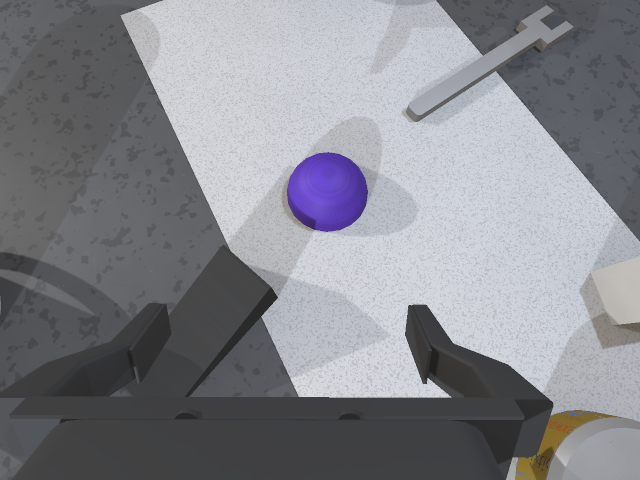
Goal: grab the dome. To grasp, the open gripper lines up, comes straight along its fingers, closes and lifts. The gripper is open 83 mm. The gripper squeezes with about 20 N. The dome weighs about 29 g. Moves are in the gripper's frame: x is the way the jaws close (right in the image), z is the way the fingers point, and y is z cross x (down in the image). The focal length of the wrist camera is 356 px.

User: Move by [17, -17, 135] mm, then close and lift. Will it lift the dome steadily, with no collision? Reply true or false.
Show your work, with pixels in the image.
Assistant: Open fingertips: [266, 184] and [387, 185]
Their height above the table: 9 mm
Way in: clear.
The fingers overlap it by 23 mm from their tips.
Width at the pads: 54 mm
Once gripped, the pads press on it about 15° from head-on.
Weight: about 29 g
Center of mass: [327, 186]
The pads can hold that.
Answer: true
